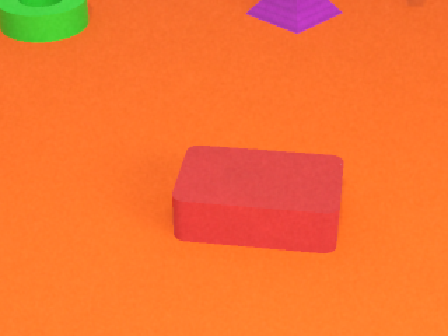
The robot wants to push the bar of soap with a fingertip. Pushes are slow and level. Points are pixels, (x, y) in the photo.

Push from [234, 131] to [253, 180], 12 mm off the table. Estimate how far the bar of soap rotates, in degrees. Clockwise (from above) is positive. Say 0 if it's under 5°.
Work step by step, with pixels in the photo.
In the photo, it goes mostly down.
The center of mass is at [259, 197].
The push's line passes through the center of mass.
Pushing down, through the center of mass, slides it with almost no turn.
Answer: 0
